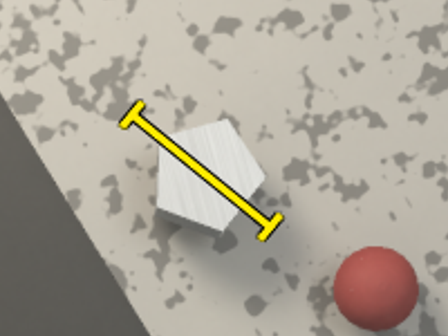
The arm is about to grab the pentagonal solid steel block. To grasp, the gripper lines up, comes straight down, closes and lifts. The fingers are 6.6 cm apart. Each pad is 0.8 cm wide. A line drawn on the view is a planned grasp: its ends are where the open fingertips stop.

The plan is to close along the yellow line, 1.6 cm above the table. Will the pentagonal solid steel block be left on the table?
No
